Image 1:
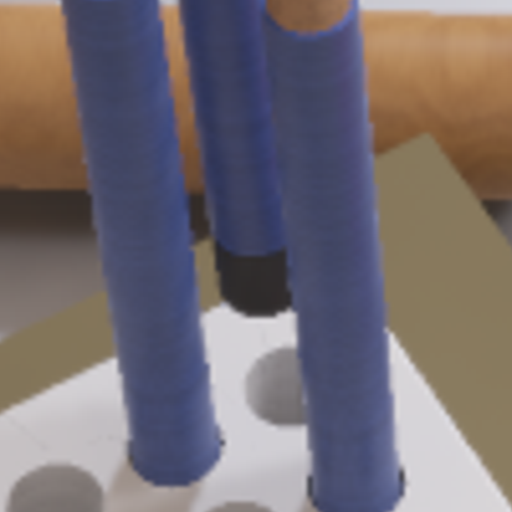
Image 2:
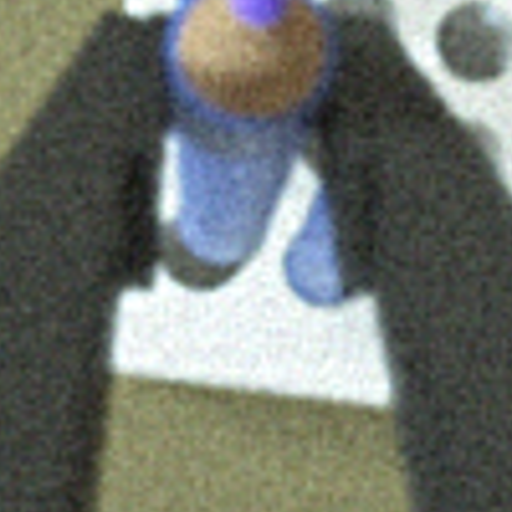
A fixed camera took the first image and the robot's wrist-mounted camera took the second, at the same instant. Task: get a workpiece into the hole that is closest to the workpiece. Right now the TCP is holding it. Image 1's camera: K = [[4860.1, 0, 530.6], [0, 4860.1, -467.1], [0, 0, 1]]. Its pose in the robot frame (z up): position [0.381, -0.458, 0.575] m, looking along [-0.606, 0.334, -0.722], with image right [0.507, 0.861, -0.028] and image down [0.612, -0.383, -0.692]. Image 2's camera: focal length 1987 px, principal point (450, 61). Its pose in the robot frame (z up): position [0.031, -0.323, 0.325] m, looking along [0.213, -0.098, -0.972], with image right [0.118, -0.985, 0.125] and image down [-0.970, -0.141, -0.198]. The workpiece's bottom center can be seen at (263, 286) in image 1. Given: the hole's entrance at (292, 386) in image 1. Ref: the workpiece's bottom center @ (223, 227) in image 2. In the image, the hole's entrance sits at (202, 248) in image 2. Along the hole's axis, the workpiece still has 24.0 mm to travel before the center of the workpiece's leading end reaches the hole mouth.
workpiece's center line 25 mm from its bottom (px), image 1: (247, 162)
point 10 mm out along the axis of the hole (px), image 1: (287, 341)
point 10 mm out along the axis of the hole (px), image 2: (203, 240)
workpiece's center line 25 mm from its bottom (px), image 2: (227, 204)
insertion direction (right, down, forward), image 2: [-0.13, 0.20, 0.97]
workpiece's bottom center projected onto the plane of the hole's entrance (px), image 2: (220, 248)
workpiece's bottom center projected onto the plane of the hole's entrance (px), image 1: (276, 396)
